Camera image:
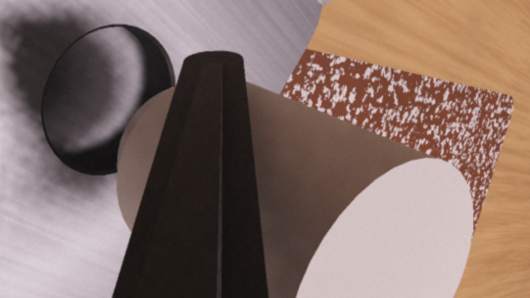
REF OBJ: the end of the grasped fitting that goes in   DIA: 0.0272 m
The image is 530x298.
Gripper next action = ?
Swing the grasped fitting's back end 4° toward the top of the picture and 7° further from the camera, pivoting on its tip. Shift the grasped fitting 3.3 mm toward the top of the picture and 6.5 mm nearer to the camera. Then slide it straight in.
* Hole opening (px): (114, 101)
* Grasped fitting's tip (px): (177, 150)
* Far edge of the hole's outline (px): (164, 126)
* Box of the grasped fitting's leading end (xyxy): [117, 86, 230, 210]
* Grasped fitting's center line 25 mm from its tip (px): (255, 199)
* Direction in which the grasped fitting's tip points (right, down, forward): [-0.59, -0.30, 0.75]
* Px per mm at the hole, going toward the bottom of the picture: 4.8
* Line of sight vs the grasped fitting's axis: 38°
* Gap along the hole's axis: 16.4 mm
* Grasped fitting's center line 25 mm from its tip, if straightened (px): (270, 195)
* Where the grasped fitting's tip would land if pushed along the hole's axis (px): (129, 126)
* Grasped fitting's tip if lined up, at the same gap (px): (162, 123)
